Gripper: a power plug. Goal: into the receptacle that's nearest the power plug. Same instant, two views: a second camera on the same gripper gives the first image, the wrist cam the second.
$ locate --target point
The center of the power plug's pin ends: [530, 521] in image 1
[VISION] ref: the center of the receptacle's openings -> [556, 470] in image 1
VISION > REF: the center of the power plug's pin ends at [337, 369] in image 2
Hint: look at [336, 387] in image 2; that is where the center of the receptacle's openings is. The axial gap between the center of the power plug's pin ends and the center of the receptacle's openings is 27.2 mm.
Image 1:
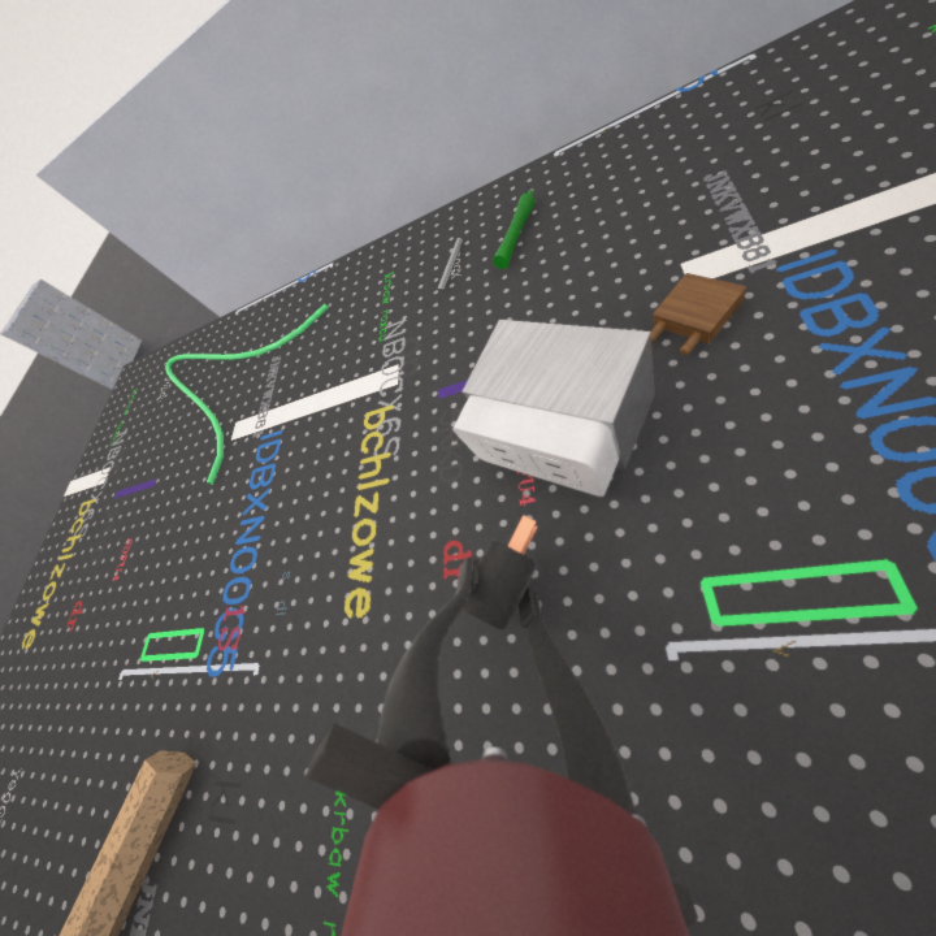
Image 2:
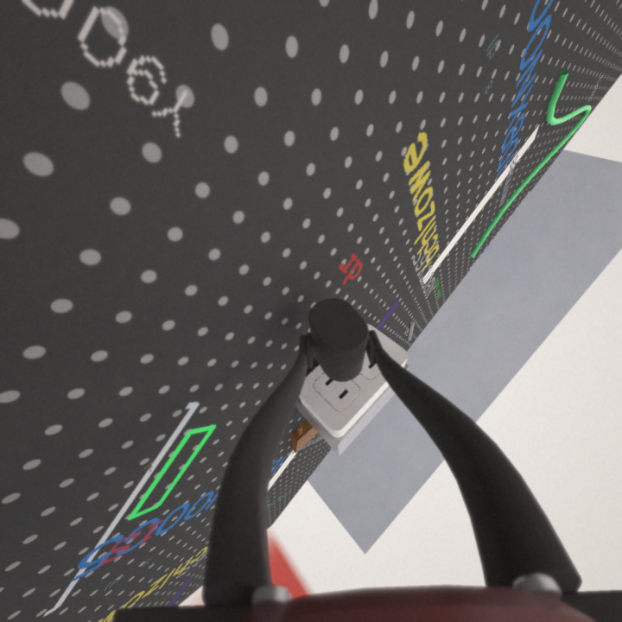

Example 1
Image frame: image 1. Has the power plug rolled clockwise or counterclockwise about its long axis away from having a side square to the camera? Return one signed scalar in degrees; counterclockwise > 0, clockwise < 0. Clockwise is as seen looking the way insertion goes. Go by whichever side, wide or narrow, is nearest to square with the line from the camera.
+8
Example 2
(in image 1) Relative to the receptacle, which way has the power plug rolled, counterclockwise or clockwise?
Clockwise
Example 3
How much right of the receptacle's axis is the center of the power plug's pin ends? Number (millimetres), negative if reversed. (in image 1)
-1.5
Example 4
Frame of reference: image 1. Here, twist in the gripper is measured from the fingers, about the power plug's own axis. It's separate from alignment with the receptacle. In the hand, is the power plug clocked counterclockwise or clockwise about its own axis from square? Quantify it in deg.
Counterclockwise, 26°
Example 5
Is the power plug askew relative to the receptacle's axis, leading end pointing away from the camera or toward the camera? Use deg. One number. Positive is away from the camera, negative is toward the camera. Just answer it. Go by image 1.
-1
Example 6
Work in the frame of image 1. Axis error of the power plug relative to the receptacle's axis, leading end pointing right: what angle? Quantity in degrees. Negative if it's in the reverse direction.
+3
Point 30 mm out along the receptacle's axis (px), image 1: [531, 527]
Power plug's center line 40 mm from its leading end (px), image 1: [491, 599]
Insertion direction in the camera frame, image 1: [0.43, -0.88, 0.21]
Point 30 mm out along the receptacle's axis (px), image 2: [334, 369]
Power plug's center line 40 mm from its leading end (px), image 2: [337, 332]
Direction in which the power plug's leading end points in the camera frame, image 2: [0.07, 0.62, 0.78]
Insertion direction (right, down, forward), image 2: [0.11, 0.59, 0.80]
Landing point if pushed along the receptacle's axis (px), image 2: [338, 386]
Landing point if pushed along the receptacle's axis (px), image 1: [553, 469]
